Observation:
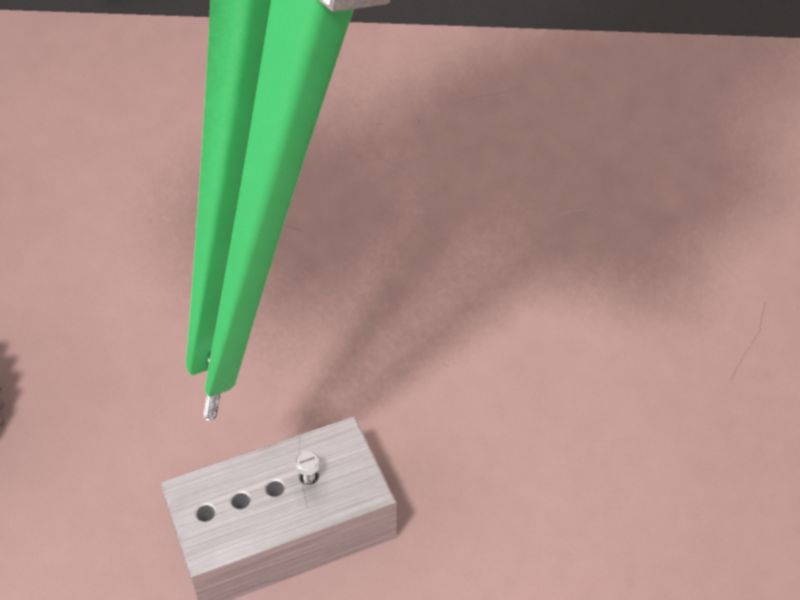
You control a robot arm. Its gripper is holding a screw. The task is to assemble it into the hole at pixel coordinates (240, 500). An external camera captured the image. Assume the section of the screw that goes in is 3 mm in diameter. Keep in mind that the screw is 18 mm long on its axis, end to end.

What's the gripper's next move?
Tilt the screw's top 15.1° left and 5.6° toward the camera, pivoting on its lower end. Shift the screw 0.003 m right and 0.002 m toward the camera. Then push it straight in.
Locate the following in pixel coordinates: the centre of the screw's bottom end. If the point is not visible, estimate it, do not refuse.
(210, 416)
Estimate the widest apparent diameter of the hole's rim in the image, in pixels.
19 px
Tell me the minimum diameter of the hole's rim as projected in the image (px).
16 px
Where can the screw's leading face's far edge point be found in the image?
(208, 411)
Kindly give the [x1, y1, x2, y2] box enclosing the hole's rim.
[231, 492, 249, 508]
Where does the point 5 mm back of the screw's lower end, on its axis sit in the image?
(212, 400)
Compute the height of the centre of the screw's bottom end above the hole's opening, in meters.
0.035 m
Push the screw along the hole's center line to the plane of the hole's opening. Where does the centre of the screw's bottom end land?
(227, 497)
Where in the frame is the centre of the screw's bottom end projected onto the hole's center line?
(224, 418)
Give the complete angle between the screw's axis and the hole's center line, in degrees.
16.1°
